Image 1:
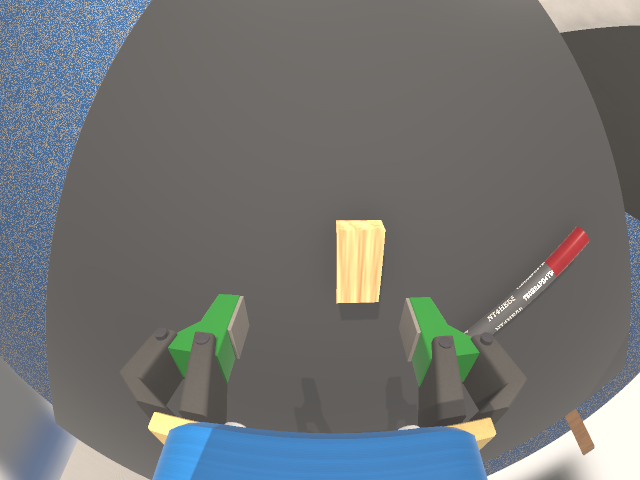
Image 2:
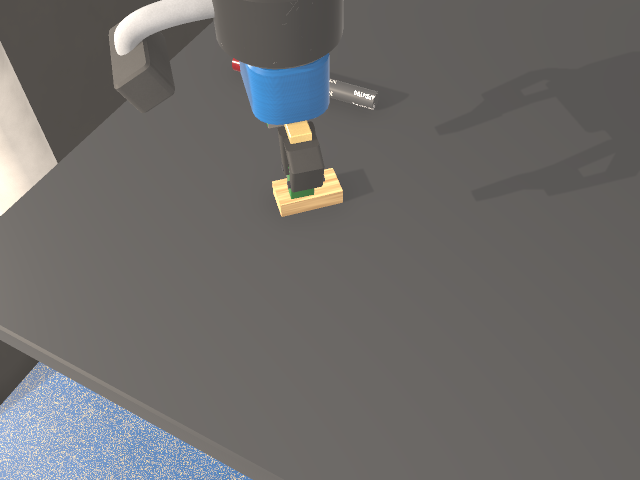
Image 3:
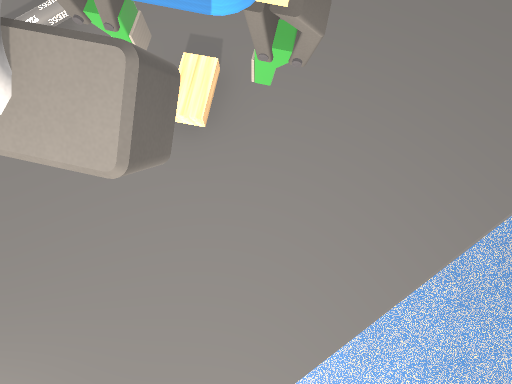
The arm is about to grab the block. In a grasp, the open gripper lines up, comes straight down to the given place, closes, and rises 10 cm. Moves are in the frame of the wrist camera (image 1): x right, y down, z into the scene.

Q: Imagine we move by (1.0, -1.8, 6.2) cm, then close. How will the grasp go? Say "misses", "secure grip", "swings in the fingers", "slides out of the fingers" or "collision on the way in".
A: secure grip

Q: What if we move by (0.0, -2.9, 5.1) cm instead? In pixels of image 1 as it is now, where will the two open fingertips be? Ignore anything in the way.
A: (269, 237) and (376, 238)

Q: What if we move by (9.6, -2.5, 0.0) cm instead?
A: (485, 244) and (573, 245)
